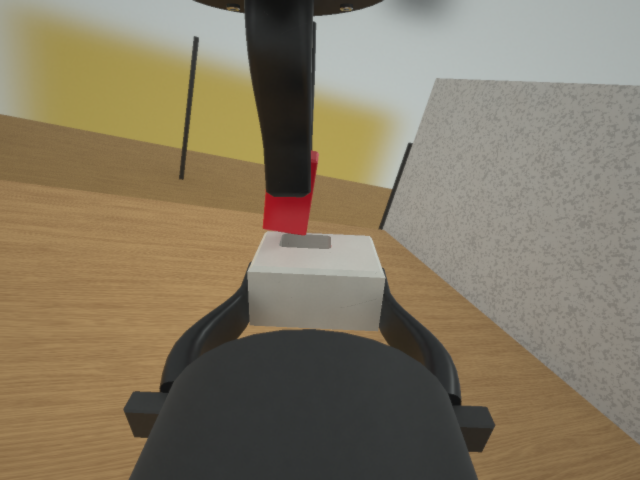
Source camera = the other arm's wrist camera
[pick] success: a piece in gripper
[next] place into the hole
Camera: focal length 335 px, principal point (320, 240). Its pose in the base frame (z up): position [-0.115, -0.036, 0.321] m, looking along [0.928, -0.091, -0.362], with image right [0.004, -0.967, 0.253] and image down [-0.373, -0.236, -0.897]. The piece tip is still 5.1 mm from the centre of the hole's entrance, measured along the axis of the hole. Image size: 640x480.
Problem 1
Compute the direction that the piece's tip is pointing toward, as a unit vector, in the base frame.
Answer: [0.18, -0.09, -0.98]

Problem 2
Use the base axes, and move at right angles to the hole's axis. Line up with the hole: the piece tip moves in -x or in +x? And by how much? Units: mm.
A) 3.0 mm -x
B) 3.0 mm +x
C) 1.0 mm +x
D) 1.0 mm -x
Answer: A

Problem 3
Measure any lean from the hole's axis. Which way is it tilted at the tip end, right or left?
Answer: left

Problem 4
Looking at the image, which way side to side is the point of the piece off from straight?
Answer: Left

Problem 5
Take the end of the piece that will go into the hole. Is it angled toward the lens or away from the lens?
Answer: Away from the lens

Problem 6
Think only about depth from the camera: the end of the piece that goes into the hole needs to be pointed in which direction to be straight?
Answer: Toward the camera

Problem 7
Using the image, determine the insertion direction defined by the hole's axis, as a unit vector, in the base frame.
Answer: [0.01, -0.21, -0.98]

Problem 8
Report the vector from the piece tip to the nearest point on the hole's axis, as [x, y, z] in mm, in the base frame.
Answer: [-3.0, -8.9, 1.9]

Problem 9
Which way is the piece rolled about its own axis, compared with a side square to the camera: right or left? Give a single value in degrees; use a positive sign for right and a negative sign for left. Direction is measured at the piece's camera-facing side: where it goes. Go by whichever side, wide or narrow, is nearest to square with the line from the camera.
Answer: -3

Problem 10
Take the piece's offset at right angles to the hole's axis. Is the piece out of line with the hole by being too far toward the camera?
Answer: No
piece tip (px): (285, 226)
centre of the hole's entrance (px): (305, 240)
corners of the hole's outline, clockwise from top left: (282, 233), (330, 235), (331, 249), (278, 246)
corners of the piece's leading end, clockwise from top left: (268, 218), (305, 223), (304, 235), (264, 229)
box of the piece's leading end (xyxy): [264, 218, 305, 235]
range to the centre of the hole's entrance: 14.6 cm
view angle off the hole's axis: 67 degrees
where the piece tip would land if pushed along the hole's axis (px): (285, 237)
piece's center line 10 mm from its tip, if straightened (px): (285, 204)
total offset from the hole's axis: 9.6 mm
